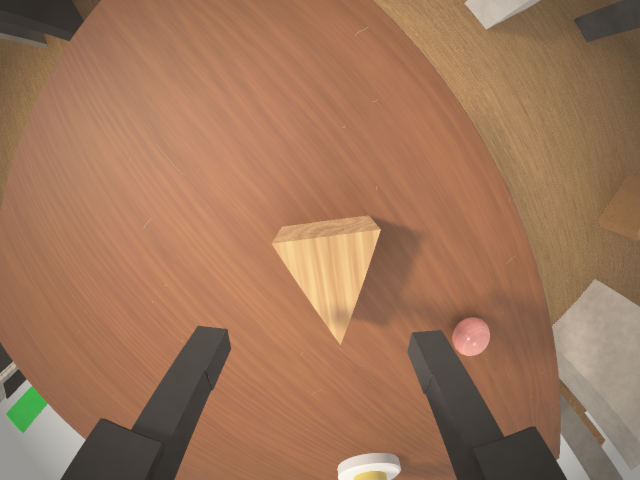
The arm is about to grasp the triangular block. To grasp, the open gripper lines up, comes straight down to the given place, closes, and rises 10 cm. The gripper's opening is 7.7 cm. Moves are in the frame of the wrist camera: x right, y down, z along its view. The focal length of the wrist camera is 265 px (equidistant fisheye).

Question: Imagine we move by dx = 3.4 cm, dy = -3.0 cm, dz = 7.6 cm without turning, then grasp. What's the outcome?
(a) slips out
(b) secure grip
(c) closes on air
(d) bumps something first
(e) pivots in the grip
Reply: d
